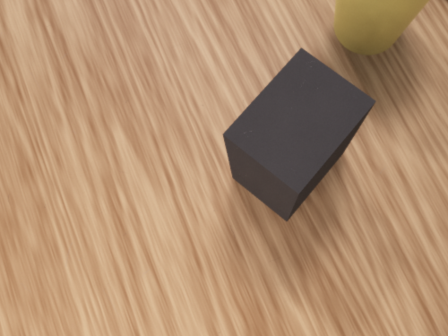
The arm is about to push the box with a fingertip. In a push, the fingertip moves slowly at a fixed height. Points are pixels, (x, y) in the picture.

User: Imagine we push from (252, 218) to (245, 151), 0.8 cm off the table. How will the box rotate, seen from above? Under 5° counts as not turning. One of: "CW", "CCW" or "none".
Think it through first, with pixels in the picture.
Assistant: In the picture, it goes mostly up.
The center of mass is at (293, 145). Projected to the push's height, it's at (289, 162).
The push's line passes left of the center of mass.
Pushing up, left of the center of mass, turns it clockwise.
Answer: CW
